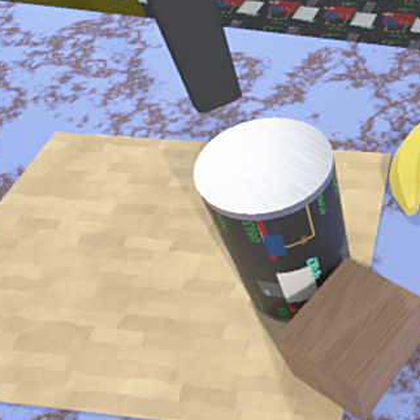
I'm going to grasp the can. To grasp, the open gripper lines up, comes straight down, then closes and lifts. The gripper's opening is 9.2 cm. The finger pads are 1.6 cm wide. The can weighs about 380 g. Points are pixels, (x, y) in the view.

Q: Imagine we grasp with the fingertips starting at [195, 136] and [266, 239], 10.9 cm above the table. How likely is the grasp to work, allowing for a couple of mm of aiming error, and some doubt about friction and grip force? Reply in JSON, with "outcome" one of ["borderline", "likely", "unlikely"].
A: {"outcome": "borderline"}
